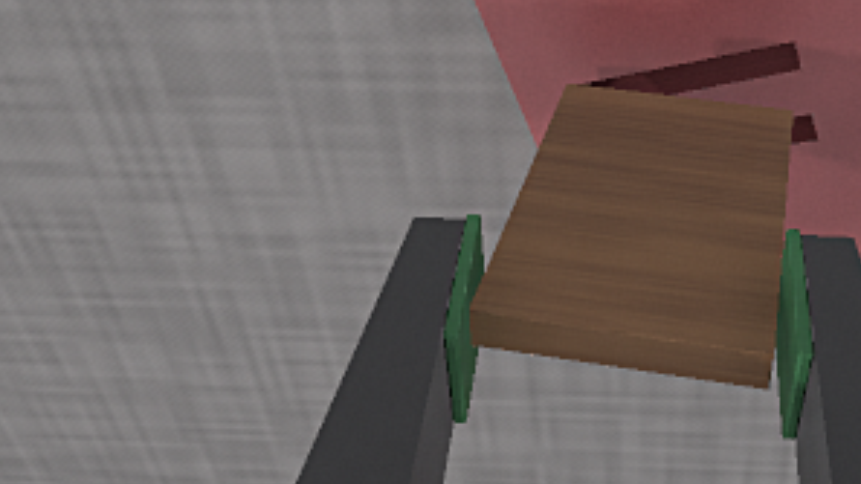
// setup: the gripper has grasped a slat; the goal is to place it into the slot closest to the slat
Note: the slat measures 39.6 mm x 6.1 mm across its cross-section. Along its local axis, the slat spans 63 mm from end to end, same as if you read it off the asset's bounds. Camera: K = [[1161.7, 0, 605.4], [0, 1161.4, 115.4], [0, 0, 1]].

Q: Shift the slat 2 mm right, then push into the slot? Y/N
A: No. Swing the slat's rear end 7° right and 10° farther from the camera, pivoting on its leading end. Twist it 17° counterclockwise, as seen from its rear end. Then make that move, and push it straight in.
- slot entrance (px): (688, 77)
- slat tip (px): (677, 111)
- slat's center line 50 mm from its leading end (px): (632, 288)
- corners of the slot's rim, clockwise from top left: (578, 85), (794, 42), (801, 70), (588, 111)
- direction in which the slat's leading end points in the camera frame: [0.18, -0.49, 0.85]

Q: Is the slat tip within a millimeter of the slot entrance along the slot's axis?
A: no
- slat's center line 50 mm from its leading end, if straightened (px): (676, 335)
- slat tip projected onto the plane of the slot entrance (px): (677, 77)
